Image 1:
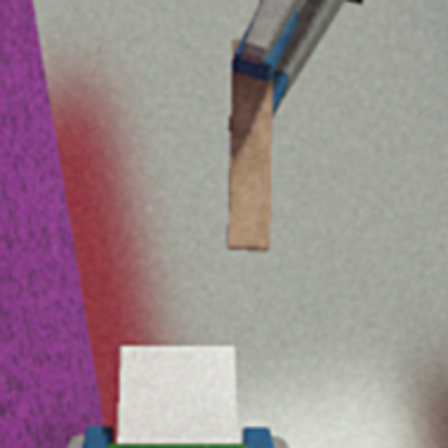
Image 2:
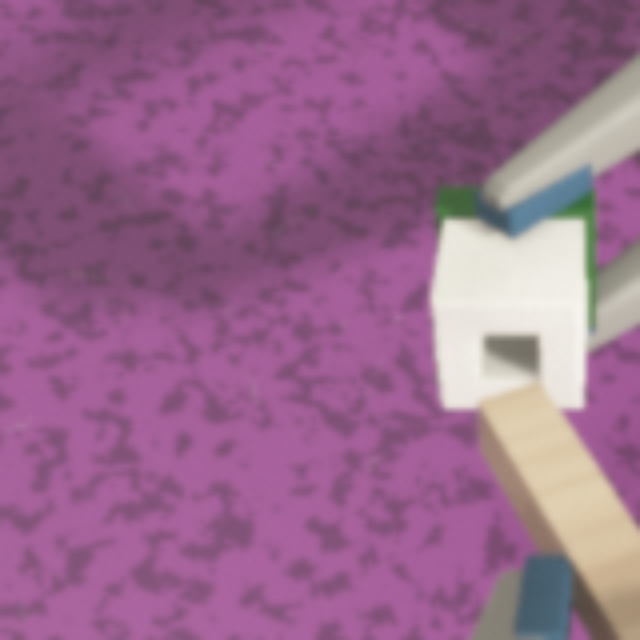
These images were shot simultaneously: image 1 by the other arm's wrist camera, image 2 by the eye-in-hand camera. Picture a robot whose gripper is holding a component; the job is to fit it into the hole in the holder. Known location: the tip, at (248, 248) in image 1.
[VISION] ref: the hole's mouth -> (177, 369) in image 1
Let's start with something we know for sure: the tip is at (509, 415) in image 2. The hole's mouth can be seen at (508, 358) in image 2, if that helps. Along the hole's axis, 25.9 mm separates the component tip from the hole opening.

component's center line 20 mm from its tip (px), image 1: (250, 153)
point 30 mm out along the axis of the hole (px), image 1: (177, 239)
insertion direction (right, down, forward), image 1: [-0.02, 0.82, -0.57]
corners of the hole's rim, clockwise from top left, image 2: (474, 334), (539, 335), (541, 382), (478, 381)
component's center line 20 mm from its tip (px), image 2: (576, 523)
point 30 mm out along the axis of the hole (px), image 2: (491, 519)
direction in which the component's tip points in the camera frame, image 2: [-0.45, -0.52, 0.73]
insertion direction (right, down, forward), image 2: [0.00, -0.61, 0.79]
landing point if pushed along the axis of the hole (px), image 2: (523, 280)
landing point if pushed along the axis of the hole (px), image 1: (254, 363)
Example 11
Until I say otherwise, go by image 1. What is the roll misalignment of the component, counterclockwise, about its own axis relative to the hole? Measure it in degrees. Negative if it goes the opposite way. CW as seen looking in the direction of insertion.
-1
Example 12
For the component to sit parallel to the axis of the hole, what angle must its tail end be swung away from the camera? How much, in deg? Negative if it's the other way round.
+27
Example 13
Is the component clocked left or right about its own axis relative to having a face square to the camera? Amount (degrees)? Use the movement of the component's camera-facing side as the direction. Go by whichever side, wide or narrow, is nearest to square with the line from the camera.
3° right
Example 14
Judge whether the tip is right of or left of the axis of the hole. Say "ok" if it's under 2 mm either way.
right
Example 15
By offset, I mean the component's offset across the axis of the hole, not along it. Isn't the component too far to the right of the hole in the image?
Yes
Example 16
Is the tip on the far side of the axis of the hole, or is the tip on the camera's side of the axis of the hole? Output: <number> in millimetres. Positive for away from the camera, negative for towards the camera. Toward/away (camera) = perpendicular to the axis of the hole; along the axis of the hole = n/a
-2.0
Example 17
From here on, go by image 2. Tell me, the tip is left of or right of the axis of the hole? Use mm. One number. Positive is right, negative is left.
+1.0
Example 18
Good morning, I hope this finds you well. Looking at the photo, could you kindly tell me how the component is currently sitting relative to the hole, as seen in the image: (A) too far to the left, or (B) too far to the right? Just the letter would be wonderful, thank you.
B
